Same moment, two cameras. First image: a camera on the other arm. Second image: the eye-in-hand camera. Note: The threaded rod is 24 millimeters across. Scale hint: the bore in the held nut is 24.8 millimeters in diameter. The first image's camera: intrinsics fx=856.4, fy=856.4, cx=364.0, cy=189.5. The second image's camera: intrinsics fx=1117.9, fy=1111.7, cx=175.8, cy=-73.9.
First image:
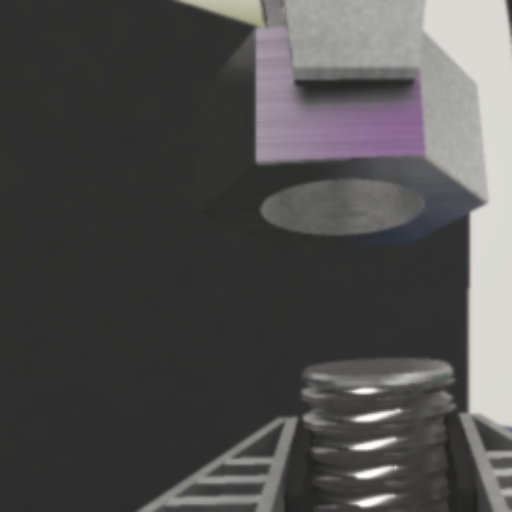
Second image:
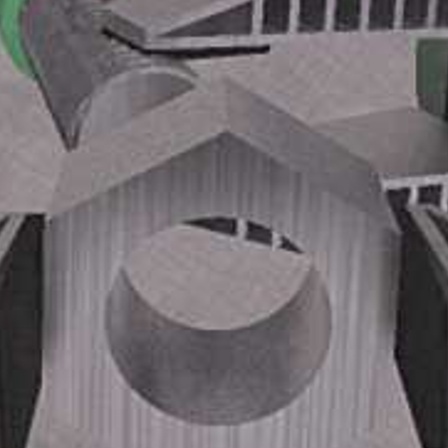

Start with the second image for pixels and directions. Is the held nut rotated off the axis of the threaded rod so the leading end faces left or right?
Right

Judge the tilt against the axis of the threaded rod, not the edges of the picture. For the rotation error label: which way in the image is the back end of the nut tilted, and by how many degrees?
Left, 16°

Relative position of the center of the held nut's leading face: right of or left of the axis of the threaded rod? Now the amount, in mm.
3.0 mm right

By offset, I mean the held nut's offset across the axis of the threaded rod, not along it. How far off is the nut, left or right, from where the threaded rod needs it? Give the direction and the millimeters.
3.0 mm right

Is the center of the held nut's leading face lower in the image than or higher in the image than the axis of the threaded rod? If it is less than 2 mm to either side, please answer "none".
Lower

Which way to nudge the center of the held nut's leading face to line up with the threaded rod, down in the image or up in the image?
Up
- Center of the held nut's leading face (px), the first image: (343, 209)
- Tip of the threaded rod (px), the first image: (376, 366)
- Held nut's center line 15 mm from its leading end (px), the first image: (339, 119)
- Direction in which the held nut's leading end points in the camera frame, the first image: [0.04, 0.93, -0.35]
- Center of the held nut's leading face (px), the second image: (216, 240)
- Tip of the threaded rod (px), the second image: (151, 143)
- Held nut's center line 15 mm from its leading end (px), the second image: (217, 298)
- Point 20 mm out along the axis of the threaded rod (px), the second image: (186, 198)
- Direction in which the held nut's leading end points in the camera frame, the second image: [0.02, -0.17, 0.99]
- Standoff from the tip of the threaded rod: 24.0 mm
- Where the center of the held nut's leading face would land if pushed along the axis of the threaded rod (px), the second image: (170, 169)
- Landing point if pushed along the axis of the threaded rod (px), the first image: (348, 370)

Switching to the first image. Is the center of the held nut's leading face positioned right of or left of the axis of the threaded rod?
Left
